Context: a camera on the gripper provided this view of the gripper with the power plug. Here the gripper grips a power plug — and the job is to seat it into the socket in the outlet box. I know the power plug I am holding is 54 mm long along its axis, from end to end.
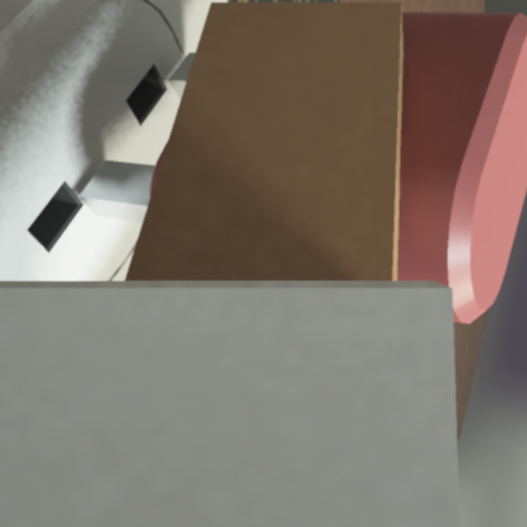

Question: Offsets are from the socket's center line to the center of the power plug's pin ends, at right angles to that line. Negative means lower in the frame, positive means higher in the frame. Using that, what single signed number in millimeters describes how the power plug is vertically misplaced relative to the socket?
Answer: +4 mm
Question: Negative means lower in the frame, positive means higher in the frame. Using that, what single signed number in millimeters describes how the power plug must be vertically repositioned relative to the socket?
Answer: -4 mm
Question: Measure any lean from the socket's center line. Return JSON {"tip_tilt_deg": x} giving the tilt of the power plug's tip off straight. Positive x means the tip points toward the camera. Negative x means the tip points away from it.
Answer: {"tip_tilt_deg": -8}
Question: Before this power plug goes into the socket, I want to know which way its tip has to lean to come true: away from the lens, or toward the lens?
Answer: Toward the lens
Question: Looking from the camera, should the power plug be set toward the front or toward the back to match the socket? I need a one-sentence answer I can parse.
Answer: It should be set toward the front.
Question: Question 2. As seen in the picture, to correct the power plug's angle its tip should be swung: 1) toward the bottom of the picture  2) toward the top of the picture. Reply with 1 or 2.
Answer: 2
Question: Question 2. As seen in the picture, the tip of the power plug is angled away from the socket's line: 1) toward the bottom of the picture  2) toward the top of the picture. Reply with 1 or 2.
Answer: 1
